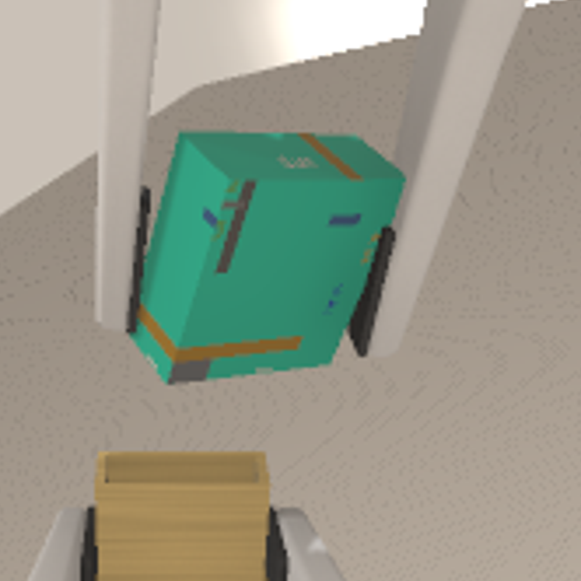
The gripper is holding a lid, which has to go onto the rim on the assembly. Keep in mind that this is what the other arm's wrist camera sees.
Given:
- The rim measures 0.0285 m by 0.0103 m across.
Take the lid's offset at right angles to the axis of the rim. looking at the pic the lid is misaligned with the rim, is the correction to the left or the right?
to the left
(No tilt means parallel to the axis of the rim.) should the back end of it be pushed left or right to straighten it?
left
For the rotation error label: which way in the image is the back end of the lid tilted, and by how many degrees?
Right, 14°
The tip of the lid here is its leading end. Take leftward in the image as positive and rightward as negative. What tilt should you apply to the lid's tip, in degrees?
-14°
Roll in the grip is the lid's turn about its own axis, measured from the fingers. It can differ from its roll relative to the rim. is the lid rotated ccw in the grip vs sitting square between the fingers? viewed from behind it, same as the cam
yes
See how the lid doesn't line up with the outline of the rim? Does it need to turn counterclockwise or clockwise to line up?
clockwise
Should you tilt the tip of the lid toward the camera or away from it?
toward
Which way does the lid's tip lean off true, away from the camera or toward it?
Away
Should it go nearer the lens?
Yes
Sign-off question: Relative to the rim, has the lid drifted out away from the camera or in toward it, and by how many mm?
Out away from the camera, 10 mm
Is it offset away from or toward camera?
Away
